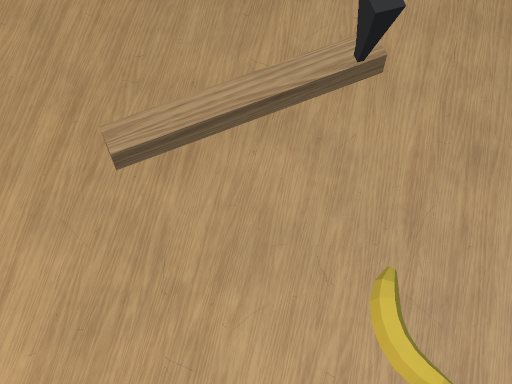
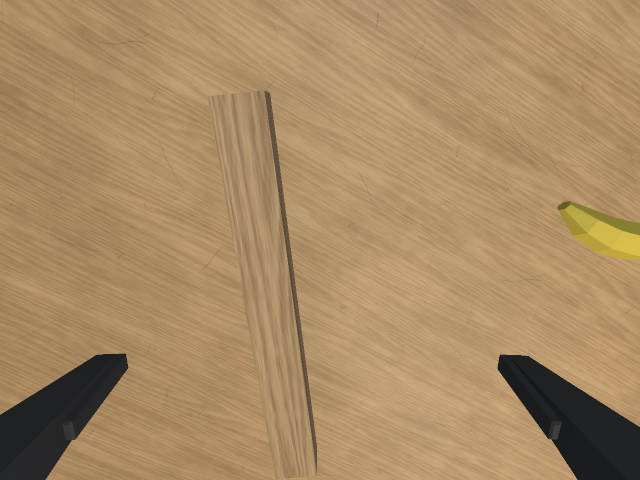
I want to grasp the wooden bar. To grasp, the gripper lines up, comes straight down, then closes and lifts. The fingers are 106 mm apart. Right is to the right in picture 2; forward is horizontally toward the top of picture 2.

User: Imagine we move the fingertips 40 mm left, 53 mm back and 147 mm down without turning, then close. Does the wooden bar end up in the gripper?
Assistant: Yes.

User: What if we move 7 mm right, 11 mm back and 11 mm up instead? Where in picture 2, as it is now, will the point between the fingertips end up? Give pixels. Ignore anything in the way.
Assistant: [340, 418]

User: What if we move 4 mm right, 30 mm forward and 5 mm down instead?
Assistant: [329, 255]
